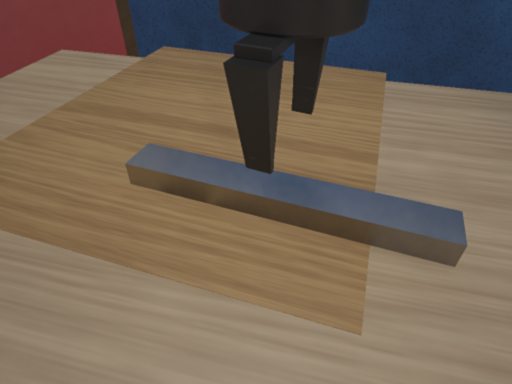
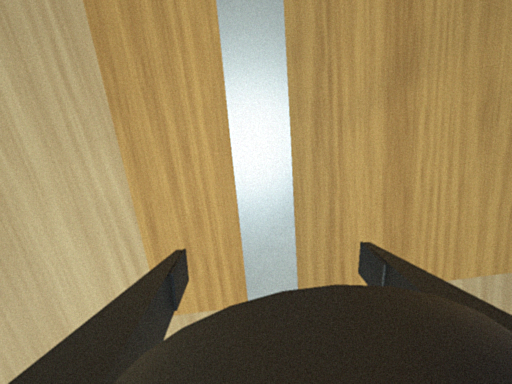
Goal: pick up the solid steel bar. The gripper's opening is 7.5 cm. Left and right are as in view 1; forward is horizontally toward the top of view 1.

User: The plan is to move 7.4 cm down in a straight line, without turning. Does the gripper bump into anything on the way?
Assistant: Yes.
